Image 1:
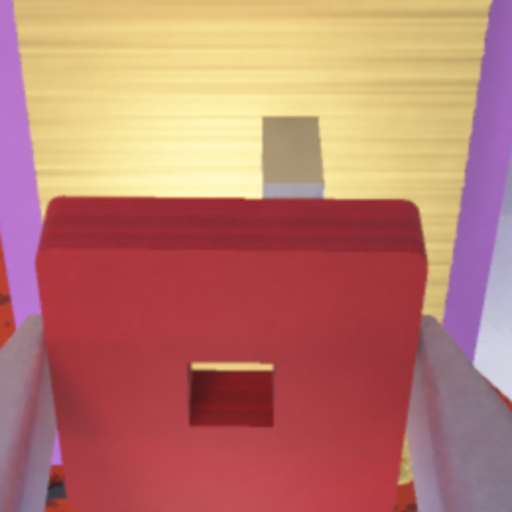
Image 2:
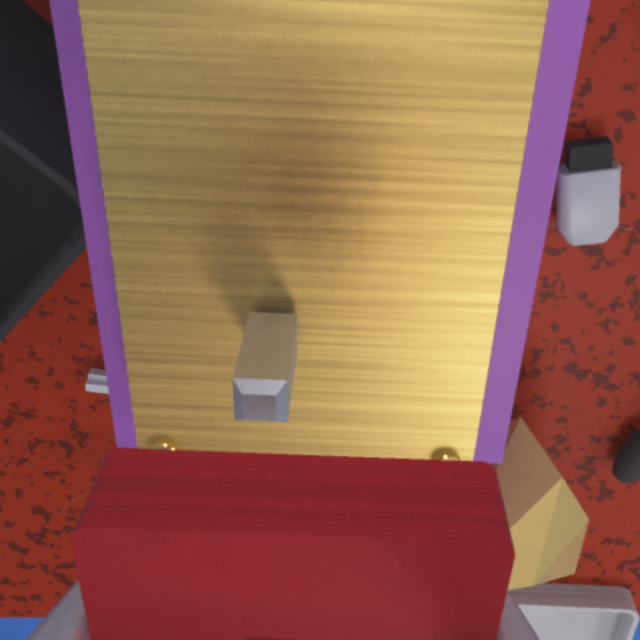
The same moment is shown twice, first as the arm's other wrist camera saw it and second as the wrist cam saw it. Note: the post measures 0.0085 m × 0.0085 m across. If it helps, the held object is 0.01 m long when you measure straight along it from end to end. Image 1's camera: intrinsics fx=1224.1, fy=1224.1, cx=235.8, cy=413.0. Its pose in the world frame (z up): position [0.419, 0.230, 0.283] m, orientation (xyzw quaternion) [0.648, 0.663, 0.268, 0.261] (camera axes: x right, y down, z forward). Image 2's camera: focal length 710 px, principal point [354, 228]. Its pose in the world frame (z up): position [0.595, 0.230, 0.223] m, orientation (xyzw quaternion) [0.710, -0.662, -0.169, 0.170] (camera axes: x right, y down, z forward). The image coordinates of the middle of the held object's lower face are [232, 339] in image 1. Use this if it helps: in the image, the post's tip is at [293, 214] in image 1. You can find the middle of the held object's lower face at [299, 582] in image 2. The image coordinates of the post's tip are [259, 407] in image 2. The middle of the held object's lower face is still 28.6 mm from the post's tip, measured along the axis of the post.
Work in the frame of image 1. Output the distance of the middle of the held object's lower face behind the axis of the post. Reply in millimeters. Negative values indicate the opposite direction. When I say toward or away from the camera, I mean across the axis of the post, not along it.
-1.6
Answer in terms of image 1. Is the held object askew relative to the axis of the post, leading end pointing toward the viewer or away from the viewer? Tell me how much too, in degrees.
0°
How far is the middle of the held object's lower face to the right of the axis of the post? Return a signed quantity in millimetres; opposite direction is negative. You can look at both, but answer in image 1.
-8.6
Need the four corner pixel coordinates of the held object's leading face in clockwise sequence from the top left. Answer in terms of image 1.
[44, 193], [421, 197], [387, 459], [76, 455]
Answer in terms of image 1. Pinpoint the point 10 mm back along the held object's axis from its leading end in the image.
[231, 394]
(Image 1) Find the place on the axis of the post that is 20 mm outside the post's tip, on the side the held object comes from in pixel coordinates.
[299, 303]
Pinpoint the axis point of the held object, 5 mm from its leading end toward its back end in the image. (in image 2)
[296, 621]
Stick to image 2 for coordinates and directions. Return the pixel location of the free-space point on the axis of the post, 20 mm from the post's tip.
[238, 513]
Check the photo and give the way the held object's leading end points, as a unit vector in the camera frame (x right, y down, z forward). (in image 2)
[0.00, -0.46, 0.89]
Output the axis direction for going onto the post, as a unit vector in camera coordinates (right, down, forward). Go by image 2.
[0.02, -0.46, 0.89]
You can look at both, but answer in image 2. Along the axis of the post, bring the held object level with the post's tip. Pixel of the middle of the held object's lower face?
[314, 416]
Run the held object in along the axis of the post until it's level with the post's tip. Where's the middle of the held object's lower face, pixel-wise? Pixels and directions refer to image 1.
[232, 207]
